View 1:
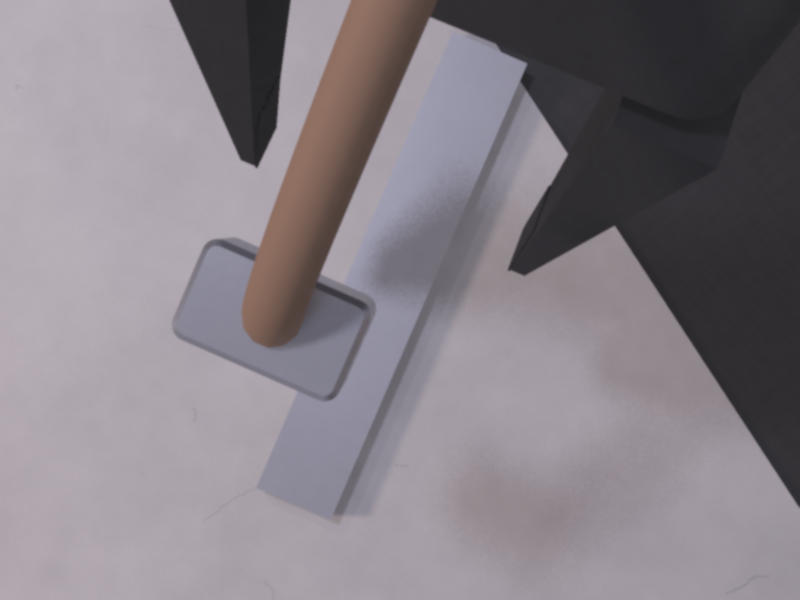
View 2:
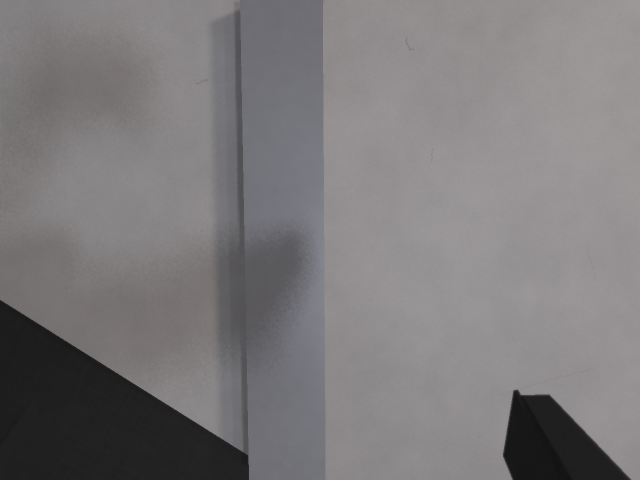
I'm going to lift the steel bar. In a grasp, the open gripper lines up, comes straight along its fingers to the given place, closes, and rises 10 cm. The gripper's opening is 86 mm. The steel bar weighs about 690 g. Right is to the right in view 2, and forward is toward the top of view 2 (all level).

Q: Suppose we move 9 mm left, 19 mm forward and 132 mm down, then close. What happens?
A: It's held firmly, and lifts cleanly.

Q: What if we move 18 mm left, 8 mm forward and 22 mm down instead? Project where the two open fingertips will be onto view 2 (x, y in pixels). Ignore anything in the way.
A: [15, 355] and [392, 346]

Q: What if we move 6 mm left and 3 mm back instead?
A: [15, 446] and [473, 435]
